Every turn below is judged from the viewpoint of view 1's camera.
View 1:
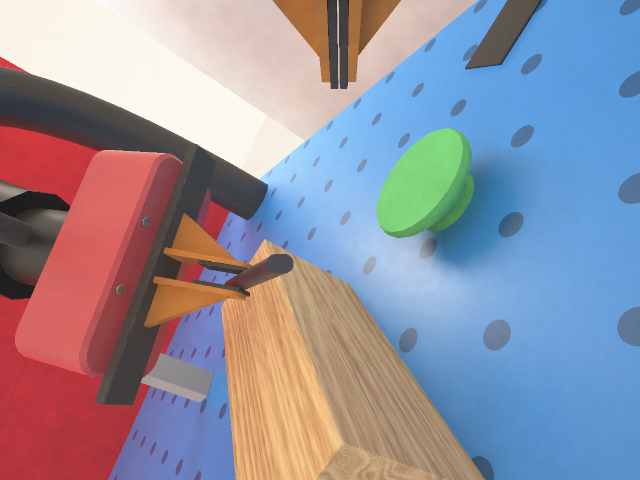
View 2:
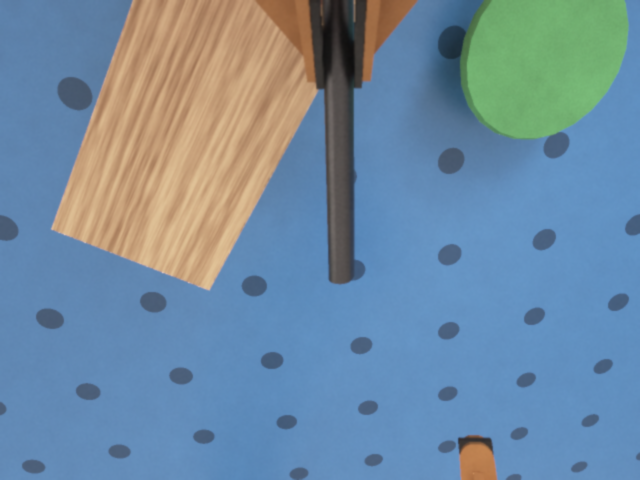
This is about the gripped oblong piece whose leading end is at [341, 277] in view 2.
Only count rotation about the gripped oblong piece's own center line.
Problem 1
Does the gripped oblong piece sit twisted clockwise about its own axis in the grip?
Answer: No

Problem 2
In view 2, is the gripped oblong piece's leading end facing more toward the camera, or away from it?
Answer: Away
